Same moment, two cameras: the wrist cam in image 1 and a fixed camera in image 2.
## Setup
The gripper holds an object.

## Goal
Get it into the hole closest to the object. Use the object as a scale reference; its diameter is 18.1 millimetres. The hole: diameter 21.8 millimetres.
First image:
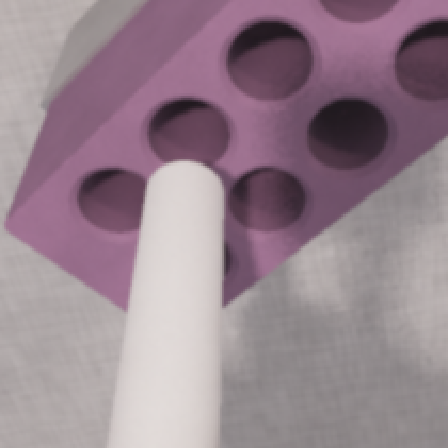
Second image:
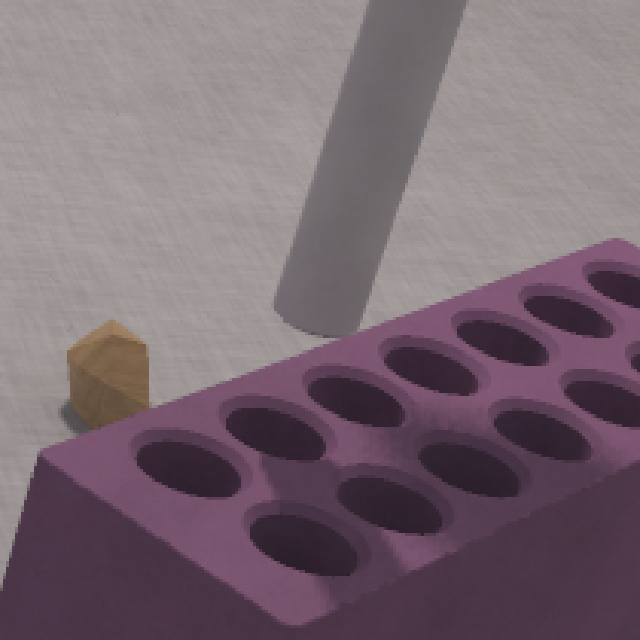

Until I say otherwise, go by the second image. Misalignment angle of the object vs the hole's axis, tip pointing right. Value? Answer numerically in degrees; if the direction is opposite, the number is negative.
0

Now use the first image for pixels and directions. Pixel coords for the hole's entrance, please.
[188, 139]

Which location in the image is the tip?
[185, 191]

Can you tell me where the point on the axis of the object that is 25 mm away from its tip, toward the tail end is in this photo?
[180, 256]

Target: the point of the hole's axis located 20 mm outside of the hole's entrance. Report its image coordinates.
[185, 180]

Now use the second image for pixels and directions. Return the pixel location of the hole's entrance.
[278, 427]

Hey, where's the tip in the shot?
[314, 318]

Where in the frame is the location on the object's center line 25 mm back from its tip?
[349, 211]

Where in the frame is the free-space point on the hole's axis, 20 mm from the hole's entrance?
[304, 346]

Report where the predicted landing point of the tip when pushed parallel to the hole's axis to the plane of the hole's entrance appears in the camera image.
[279, 425]

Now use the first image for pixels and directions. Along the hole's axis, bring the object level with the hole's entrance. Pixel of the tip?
[190, 136]
